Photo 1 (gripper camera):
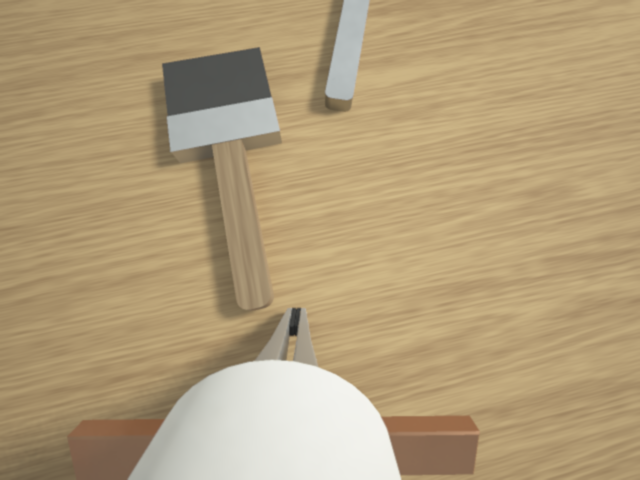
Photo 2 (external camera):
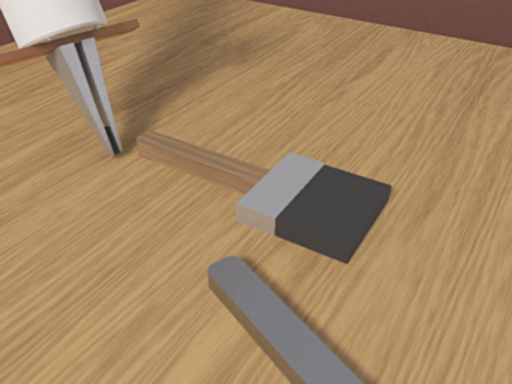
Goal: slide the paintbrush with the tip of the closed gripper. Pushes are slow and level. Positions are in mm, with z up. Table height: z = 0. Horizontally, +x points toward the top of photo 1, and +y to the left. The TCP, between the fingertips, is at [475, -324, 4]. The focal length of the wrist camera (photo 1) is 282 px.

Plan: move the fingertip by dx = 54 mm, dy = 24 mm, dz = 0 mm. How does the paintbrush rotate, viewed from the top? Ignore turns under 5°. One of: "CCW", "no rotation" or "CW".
no rotation
